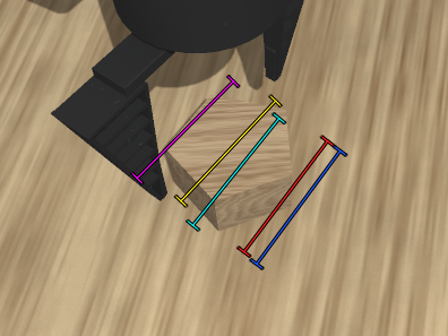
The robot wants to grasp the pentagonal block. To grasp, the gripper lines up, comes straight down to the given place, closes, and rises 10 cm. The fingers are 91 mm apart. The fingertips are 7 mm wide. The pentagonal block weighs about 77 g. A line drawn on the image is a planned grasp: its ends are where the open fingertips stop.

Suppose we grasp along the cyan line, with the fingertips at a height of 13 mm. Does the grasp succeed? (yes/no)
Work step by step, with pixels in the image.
Open fingertips: [192, 225] and [279, 118]
Way in: clear.
The fingers overlap it by 21 mm from their tips.
Width at the pads: 70 mm
Once gripped, the pads press on it about 20° from head-on.
Weight: about 77 g
Center of mass: [235, 161], 3 mm horizontally from the middle of where it's gripped
The pads can hold that.
Answer: yes
